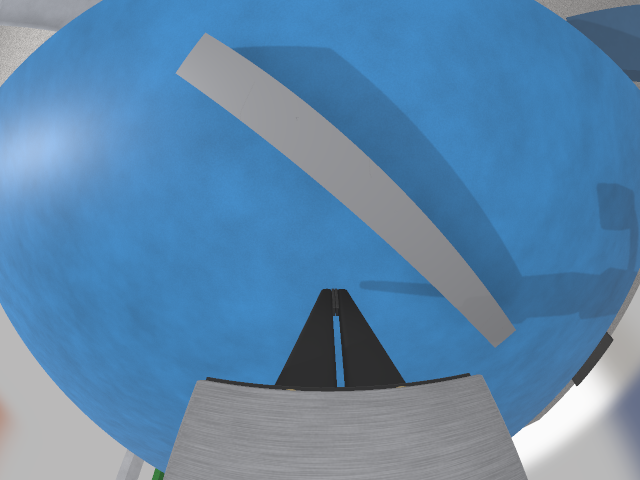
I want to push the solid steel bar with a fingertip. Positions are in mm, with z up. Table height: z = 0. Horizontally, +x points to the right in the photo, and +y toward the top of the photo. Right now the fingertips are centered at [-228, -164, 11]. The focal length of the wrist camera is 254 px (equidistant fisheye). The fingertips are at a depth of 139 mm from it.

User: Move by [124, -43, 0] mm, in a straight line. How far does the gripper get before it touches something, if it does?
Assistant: About 93 mm

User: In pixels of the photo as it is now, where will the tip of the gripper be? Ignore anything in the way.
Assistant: [490, 327]

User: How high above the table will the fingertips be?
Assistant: 11 mm
